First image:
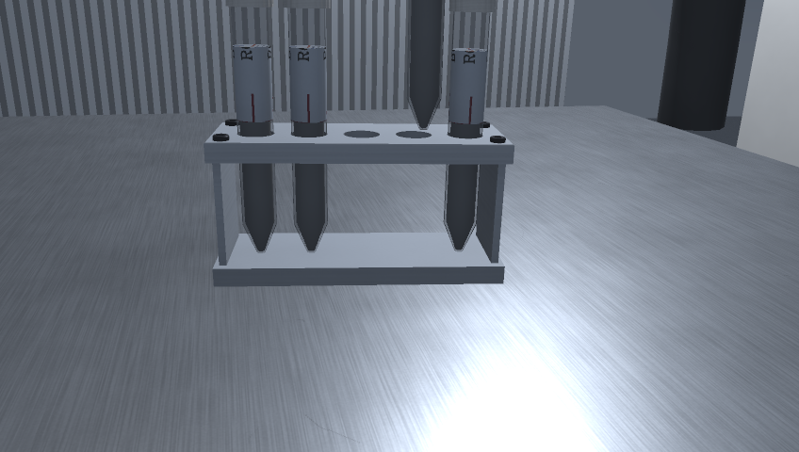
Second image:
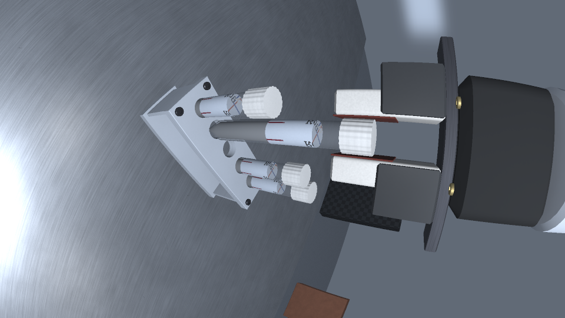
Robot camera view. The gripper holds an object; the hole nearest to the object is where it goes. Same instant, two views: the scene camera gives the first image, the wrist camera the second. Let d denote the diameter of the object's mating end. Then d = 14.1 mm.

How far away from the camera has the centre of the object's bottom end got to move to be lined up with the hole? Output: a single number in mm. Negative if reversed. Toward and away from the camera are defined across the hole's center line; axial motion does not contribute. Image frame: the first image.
-5.9
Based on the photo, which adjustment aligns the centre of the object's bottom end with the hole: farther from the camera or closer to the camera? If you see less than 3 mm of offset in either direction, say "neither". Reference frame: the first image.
Closer
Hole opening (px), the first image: (413, 134)
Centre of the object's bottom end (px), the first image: (423, 129)
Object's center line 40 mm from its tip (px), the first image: (426, 28)
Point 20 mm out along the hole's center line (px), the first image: (415, 84)
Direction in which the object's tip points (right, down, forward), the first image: [-0.02, 0.94, 0.34]
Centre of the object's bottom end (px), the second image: (210, 129)
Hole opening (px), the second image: (216, 129)
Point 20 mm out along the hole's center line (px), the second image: (234, 129)
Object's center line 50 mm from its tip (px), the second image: (263, 131)
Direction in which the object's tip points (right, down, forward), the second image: [-0.84, -0.10, 0.53]
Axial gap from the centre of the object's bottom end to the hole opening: 1.2 mm
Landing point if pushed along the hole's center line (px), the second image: (209, 129)
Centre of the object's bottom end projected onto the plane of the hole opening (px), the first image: (423, 131)
